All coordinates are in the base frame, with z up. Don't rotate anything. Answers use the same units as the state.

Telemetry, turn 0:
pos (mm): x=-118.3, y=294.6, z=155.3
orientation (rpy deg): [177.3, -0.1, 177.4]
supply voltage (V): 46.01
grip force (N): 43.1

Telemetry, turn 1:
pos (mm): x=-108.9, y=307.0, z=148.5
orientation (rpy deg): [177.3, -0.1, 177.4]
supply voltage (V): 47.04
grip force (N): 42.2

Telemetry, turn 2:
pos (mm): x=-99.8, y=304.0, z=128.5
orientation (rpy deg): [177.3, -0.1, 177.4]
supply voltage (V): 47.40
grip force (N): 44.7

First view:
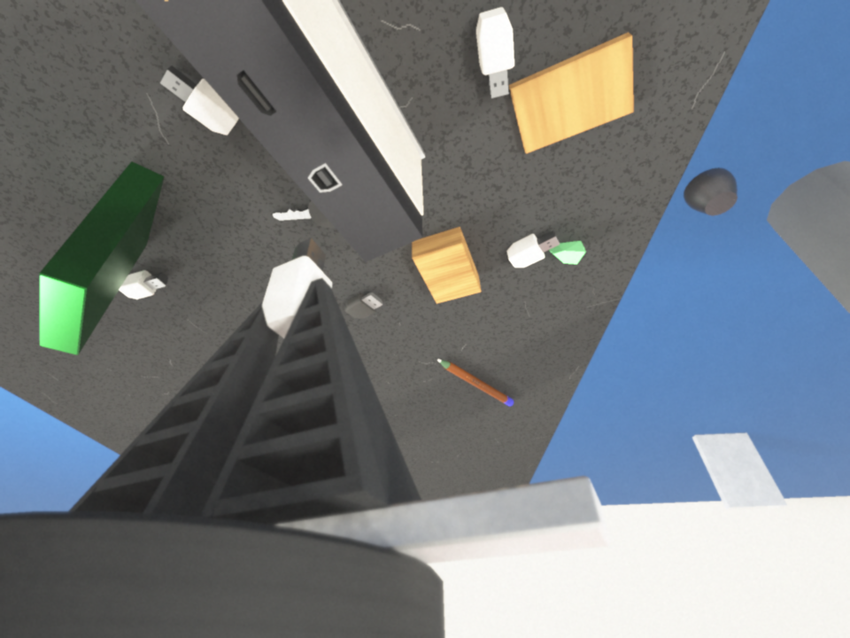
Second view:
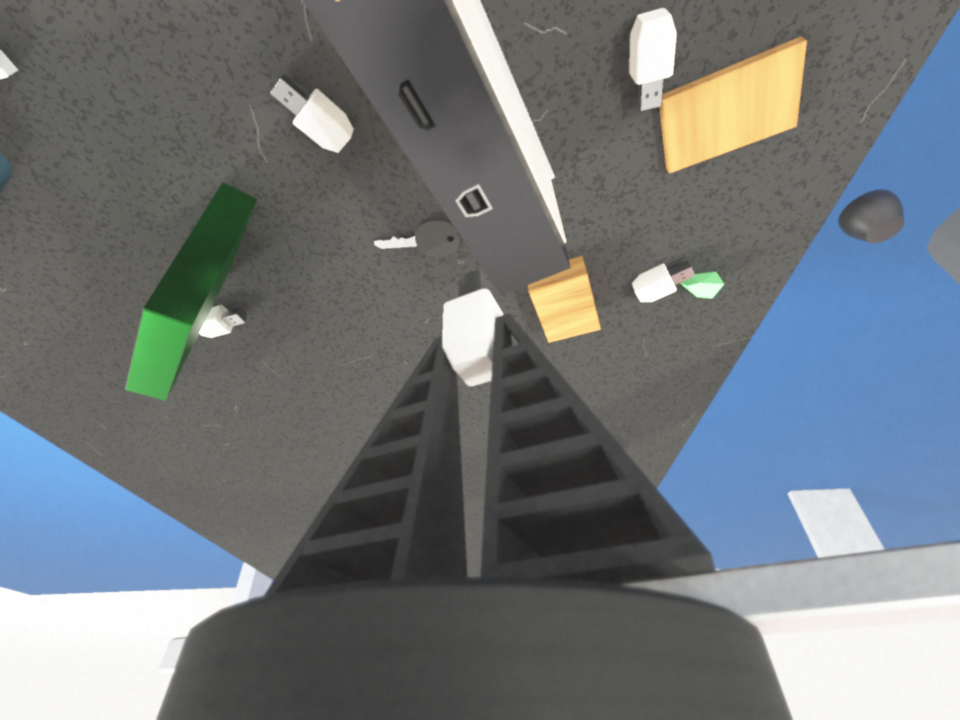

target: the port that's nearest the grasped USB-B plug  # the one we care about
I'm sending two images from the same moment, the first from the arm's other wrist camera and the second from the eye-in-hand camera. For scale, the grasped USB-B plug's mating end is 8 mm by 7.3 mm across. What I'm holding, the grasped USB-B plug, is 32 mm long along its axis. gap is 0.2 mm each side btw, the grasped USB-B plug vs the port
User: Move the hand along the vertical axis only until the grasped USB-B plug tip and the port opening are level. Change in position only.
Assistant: x=0.0, y=0.0, z=-36.5
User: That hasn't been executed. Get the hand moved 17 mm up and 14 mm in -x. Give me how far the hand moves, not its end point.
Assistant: x=-14.0, y=0.0, z=17.0
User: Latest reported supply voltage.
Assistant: 47.40 V
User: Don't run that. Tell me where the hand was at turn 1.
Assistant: x=-108.9, y=307.0, z=148.5
